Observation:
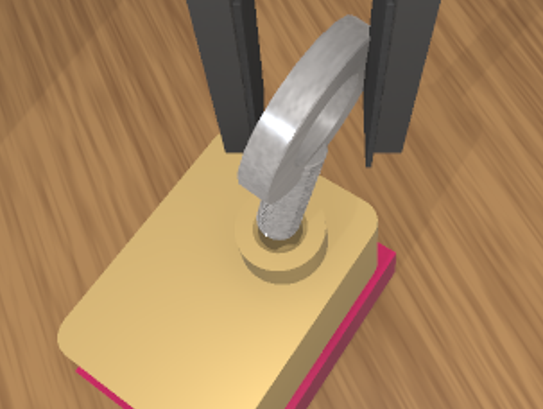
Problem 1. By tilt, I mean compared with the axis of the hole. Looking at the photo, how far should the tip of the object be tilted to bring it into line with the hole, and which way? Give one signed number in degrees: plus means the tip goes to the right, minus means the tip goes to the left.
14°
